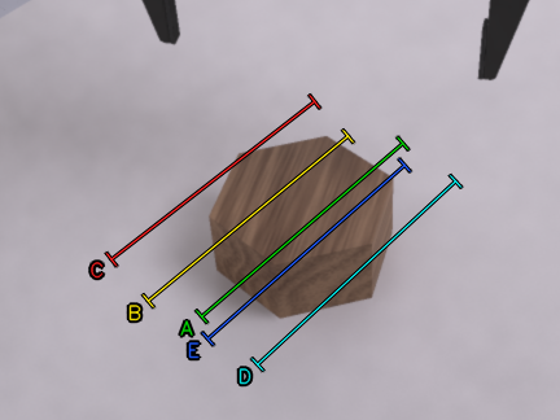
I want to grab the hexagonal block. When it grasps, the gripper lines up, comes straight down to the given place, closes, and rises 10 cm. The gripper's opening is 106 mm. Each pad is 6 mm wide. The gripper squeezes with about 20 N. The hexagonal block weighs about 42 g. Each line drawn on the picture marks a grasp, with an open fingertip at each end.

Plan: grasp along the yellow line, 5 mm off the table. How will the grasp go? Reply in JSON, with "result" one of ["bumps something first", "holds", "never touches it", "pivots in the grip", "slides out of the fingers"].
{"result": "slides out of the fingers"}
